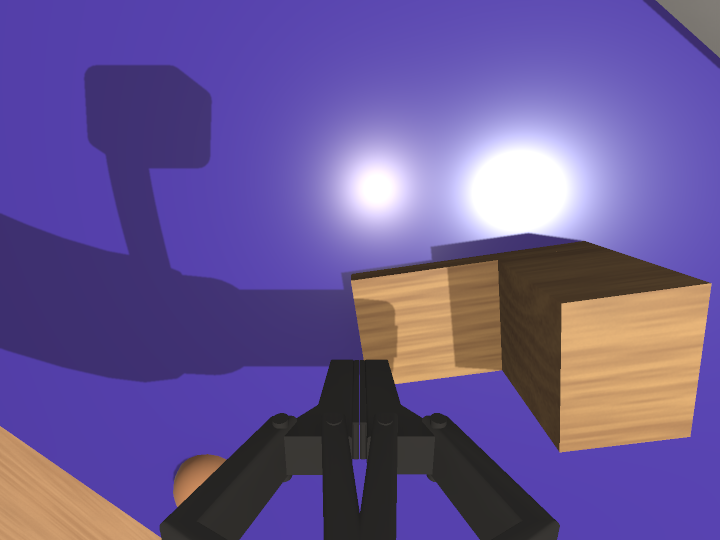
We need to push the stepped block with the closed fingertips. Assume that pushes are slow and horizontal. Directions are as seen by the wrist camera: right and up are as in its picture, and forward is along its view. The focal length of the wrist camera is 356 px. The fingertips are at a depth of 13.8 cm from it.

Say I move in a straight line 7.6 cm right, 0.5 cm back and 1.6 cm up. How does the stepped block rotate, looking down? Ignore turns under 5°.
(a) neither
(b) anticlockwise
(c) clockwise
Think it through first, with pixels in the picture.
The push goes from (359, 374) to (560, 334).
In the picture, it goes mostly right.
The center of mass is at (540, 329). Projected to the push's height, it's at (546, 335).
The push's line passes through the center of mass.
Pushing right, through the center of mass, slides it with almost no turn.
Answer: a

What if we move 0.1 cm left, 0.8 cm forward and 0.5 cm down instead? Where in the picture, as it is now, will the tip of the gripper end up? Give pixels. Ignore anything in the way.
(355, 381)
